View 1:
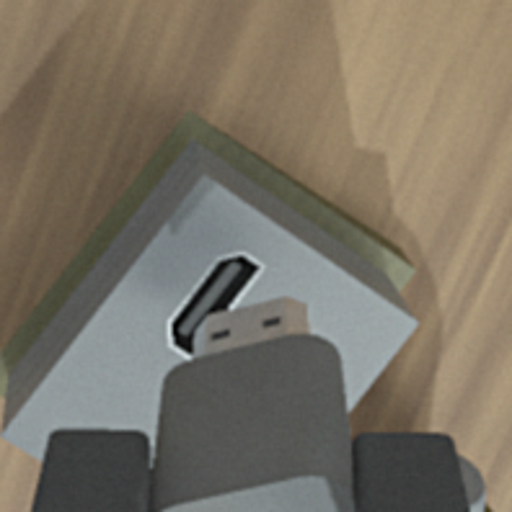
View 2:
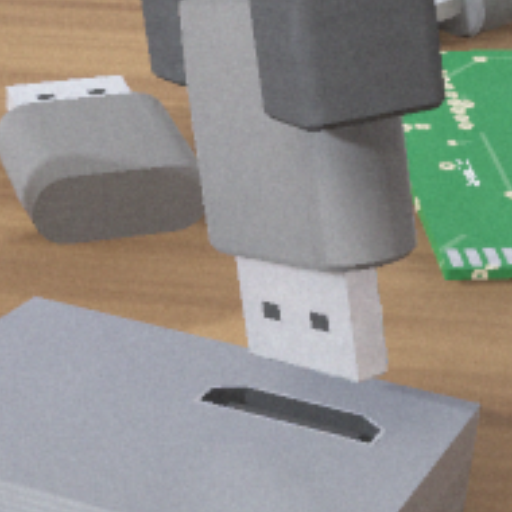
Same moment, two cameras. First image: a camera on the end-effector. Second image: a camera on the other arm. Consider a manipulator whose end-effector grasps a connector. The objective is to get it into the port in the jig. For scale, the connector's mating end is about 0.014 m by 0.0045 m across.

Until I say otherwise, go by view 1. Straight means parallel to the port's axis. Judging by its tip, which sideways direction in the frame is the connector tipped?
Right
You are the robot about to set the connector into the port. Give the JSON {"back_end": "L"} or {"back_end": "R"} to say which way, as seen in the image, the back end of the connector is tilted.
{"back_end": "L"}
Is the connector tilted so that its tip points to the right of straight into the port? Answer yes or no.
yes
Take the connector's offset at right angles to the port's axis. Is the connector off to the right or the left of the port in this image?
The right
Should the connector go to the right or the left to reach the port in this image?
The left
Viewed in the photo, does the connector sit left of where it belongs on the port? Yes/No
No
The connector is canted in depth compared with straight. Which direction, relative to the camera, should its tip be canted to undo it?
Away from the camera
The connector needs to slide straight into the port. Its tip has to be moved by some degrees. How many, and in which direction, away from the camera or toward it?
9 degrees, away from the camera.
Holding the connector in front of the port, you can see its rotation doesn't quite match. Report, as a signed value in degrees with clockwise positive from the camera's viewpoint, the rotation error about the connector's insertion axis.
+34 degrees
